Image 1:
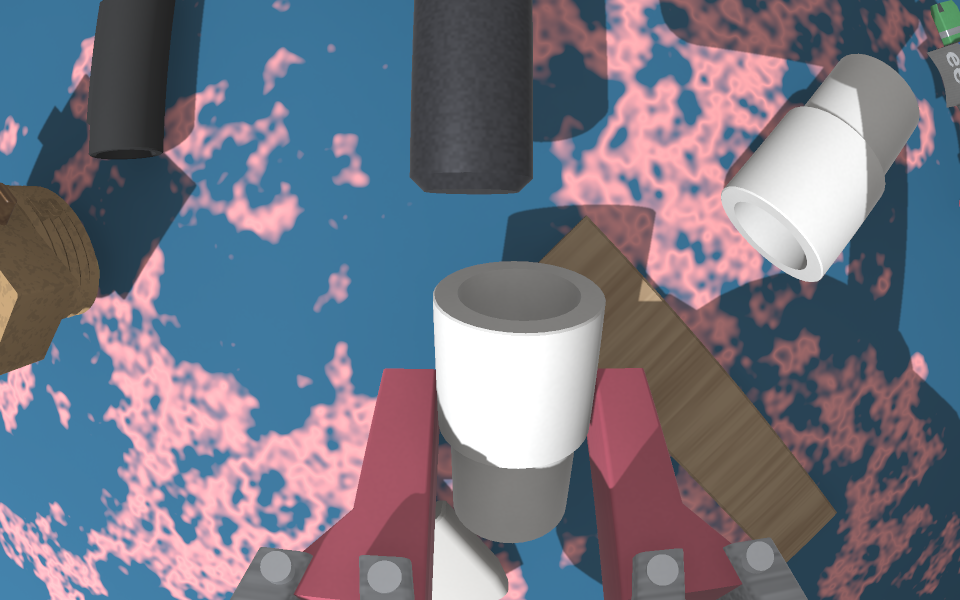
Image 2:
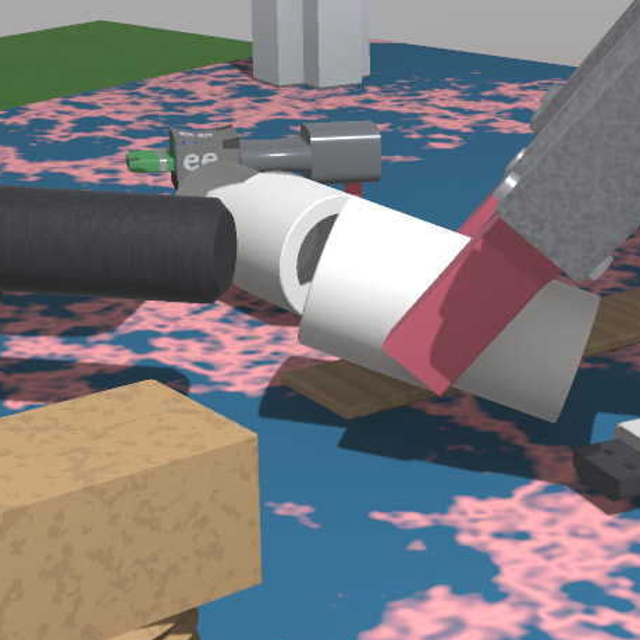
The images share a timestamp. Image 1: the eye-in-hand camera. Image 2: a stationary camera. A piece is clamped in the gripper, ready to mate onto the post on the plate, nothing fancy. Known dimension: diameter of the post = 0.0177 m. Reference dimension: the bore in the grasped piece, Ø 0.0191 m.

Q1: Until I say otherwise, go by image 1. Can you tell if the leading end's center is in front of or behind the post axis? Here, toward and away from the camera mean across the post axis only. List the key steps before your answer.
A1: Image 1: leading end at (519, 292), post at (471, 191)
Image 2: leading end at (325, 269), post at (225, 251)
Let g be the gap along the axis, d the offset away from image 1's camera, and s the offset to the right in image 1
s ≈ 7.3 mm
In image 1 it looks 15.2 mm out along the axis: 1.0 g + 0.06 d = 15.2
In image 2 it looks 2.0 mm across the axis (down is positive): 0.94 d - 0.33 s = 2.0
Solving: g = 14.9 mm, d = 4.7 mm
So: behind
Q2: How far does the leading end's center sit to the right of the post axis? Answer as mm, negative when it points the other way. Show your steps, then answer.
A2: Leading end at (519, 292), post at (471, 191)
Gap along the axis ≈ 15.0 mm
Pushed straight on, it lands at (520, 194)
Its miss has a component of 49.7 px to the right
Scale that way ≈ 6.78 px/mm
Offset = 49.7 / 6.78 = 7.3 mm
So: 7.3
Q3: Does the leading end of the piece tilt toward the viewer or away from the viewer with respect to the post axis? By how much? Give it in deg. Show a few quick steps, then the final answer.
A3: If it were straight, the piece would be seen about 97° from end-on
It's seen about 115° from end-on
Its rear end leans 115 - 97 = 18° away from the viewer, so its leading end points toward the viewer
So: 18° toward
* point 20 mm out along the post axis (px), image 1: (470, 329)
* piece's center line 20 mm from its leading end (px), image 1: (514, 398)
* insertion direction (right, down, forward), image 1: [0.01, -0.99, -0.14]
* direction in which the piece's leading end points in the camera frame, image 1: [0.00, -0.90, -0.43]
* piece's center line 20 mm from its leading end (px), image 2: (437, 309)
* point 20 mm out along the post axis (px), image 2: (344, 258)
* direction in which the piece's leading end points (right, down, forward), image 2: [-0.94, -0.34, -0.02]
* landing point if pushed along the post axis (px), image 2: (238, 264)
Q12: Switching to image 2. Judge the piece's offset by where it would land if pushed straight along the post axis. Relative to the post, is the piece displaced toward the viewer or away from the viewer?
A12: Away from the viewer
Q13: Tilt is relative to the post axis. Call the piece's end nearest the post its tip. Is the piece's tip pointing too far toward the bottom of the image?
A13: No
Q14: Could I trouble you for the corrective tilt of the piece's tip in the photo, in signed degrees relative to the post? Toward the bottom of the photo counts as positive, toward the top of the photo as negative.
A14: +16°
